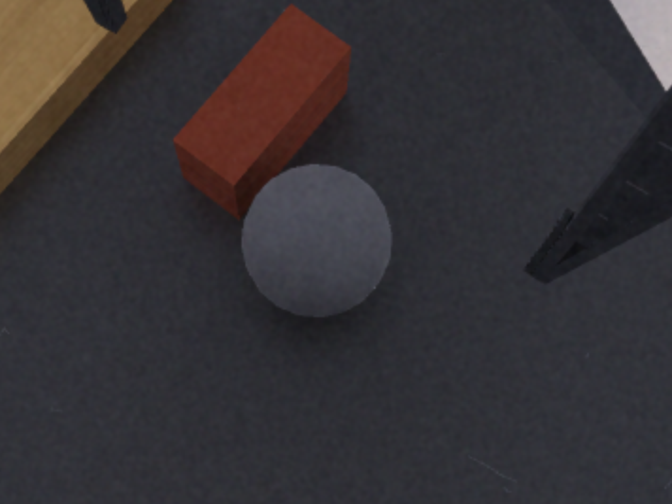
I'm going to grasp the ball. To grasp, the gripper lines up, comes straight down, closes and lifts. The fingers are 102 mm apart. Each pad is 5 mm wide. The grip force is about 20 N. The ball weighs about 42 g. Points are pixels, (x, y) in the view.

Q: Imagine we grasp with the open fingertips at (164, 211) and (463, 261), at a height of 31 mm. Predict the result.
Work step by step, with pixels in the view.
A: Way in: clear.
The fingers overlap it by 20 mm from their tips.
Width at the pads: 48 mm
Once gripped, the pads press on it about 10° from head-on.
Weight: about 42 g
Center of mass: (316, 241), 1 mm horizontally from the middle of where it's gripped
The pads can hold that.
Answer: It's held firmly, and lifts cleanly.
